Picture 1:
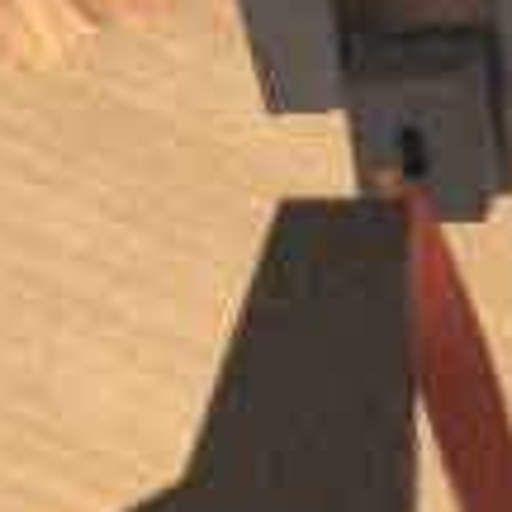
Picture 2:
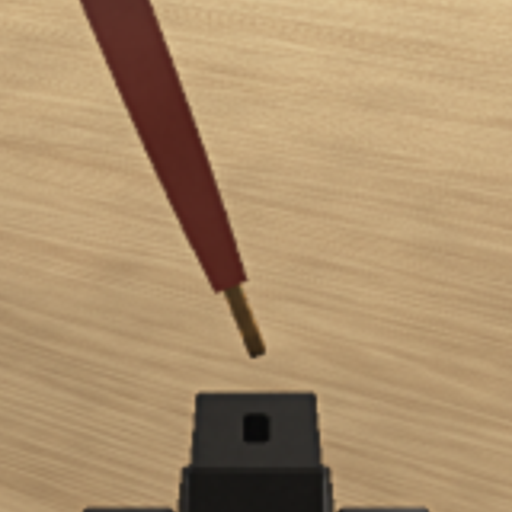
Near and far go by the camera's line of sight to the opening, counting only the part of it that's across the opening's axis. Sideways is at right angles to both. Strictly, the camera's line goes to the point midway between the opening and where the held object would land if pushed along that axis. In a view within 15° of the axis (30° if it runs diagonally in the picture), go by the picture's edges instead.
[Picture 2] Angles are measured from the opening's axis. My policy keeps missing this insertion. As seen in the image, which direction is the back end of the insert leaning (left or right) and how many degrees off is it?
Left, 19 degrees
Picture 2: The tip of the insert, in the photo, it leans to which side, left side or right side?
right
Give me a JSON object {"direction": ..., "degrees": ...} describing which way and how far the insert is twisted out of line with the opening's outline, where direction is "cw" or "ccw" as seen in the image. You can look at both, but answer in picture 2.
{"direction": "ccw", "degrees": 9}
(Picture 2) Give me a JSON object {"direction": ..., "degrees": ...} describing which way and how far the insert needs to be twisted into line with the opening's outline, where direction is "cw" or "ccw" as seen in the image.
{"direction": "cw", "degrees": 9}
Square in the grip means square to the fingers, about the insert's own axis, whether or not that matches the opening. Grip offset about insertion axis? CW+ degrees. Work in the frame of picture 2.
-16°
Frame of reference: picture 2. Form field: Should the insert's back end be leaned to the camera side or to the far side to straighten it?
The back end should be leaned 7° to the far side.
